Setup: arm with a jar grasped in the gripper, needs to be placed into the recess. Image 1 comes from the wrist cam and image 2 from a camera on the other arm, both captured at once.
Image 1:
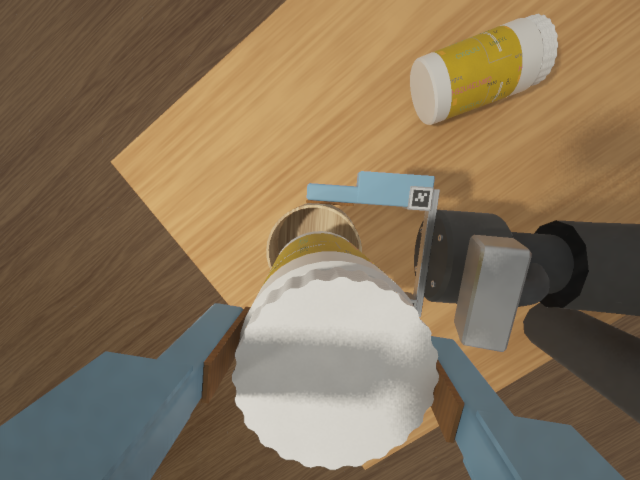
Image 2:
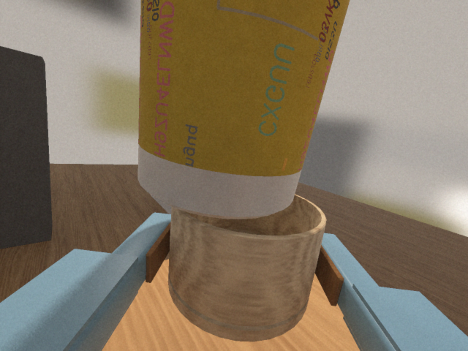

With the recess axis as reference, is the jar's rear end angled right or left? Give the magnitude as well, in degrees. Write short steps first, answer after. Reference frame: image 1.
Leading end at (319, 276)
50 mm back along its center line: (324, 302)
If it were straight, that would be at (314, 307)
The difference has a component of 8.6 px right
At about 1.97 px/mm, that's 8.6 / 1.97 = 4.4 mm
Its rear end leans asin(4.4 / 50) = 5° that way, so its leading end points left
Answer: 5° right

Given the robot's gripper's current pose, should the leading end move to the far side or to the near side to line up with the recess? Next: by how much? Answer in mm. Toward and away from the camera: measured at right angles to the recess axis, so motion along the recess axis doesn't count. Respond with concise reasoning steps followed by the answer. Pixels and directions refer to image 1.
Image 1: leading end at (319, 276), recess at (313, 253)
Image 2: leading end at (218, 182), recess at (248, 199)
Let g be the gap along the axis, d the offset away from image 1's camera, and s the offset to the right in image 1
s ≈ 7.7 mm
In image 1 it looks 14.1 mm out along the axis: 0.24 g + 0.97 d - 0.08 s = 14.1
In image 2 it looks 5.7 mm out along the axis: 0.95 g + 0.03 d - 0.32 s = 5.7
Solving: g = 8.2 mm, d = 13.1 mm
Answer: 13.1 mm to the near side

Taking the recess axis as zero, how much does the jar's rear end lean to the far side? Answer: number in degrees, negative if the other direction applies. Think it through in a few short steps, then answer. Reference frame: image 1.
If it were straight, the jar would be seen about 19° from end-on
It's seen about 16° from end-on
Its rear end leans 19 - 16 = 3° to the near side, so its leading end points to the far side
Answer: -3

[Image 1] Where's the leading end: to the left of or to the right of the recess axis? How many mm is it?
7.7 mm right
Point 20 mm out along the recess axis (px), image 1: (311, 260)
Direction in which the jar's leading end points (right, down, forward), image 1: [-0.05, -0.14, 0.99]
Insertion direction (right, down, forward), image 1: [0.05, -0.18, 0.98]
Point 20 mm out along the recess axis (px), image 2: (253, 157)
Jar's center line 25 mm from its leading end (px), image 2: (227, 124)
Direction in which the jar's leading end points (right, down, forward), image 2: [-0.16, 0.94, 0.31]
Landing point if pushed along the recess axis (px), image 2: (216, 200)
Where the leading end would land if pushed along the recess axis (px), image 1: (320, 273)

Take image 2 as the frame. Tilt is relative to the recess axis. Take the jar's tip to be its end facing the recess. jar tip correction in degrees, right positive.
3

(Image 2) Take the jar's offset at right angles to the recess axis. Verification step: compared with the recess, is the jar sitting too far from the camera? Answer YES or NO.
NO

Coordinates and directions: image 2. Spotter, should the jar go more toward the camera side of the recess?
No

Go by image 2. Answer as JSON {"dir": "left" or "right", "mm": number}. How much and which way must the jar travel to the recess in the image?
{"dir": "right", "mm": 14.2}

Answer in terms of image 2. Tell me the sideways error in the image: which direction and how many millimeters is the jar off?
Left, 14.2 mm
